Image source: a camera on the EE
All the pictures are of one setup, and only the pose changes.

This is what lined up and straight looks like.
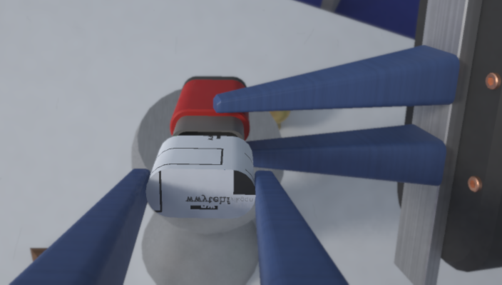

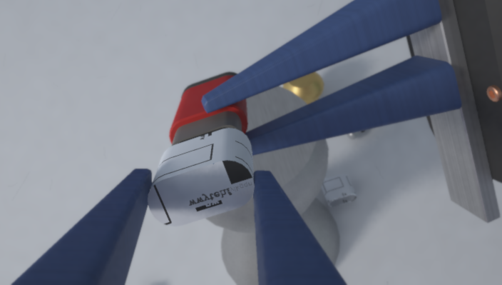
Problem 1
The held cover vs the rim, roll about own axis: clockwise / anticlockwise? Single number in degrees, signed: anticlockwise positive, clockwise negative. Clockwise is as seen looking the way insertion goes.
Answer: 0

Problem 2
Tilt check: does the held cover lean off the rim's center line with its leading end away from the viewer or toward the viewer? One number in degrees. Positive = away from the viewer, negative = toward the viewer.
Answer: 0

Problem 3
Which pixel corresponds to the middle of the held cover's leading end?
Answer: [206, 157]

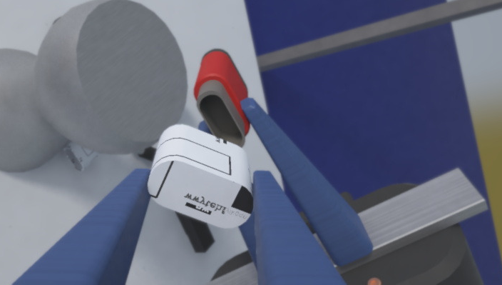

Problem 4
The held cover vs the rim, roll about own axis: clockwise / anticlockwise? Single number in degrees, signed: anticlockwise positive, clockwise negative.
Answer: 37

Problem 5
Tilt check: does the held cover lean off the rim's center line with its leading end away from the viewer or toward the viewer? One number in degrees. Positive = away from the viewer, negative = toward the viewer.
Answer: -3

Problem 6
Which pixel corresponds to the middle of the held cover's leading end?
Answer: [203, 154]

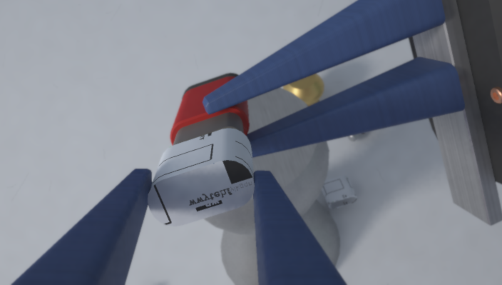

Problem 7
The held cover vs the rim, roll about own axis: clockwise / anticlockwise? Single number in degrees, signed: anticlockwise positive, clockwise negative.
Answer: 0

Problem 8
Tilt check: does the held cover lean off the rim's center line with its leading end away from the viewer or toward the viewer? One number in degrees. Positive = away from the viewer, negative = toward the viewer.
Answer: 0

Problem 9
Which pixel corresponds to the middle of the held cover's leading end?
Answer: [205, 157]
